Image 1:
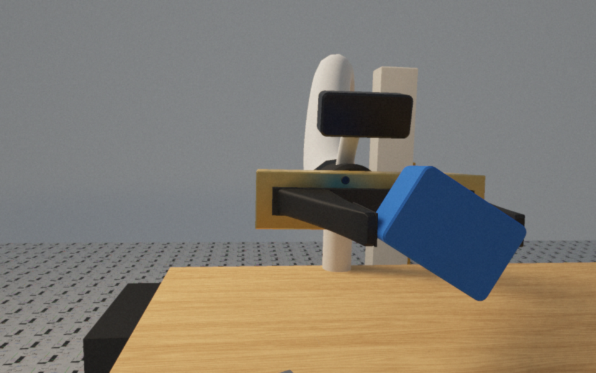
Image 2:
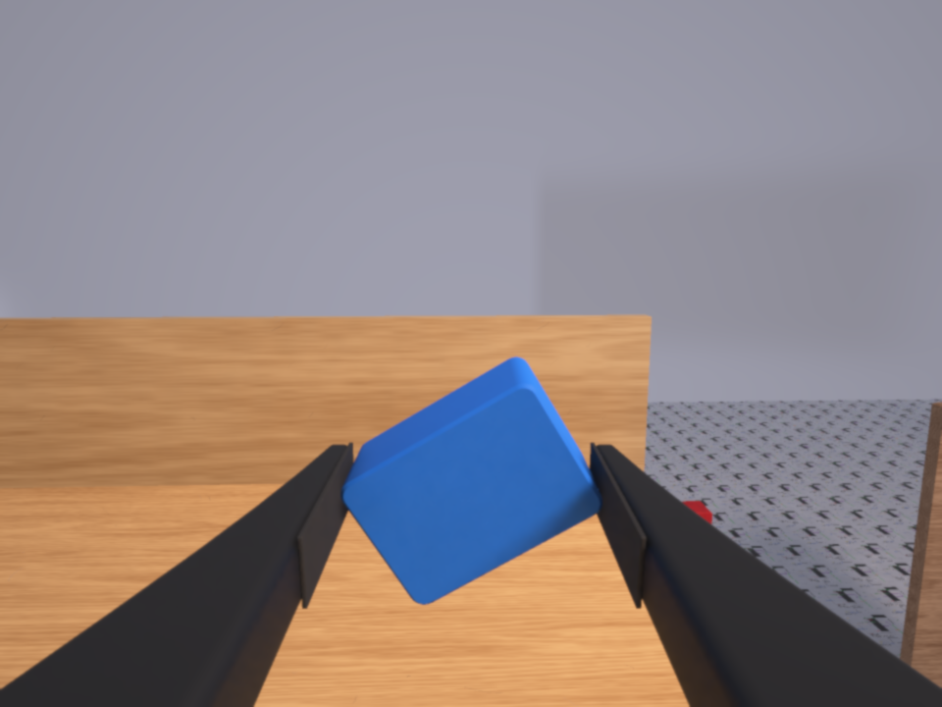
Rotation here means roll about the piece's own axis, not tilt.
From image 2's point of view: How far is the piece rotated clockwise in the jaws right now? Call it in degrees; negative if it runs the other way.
-31
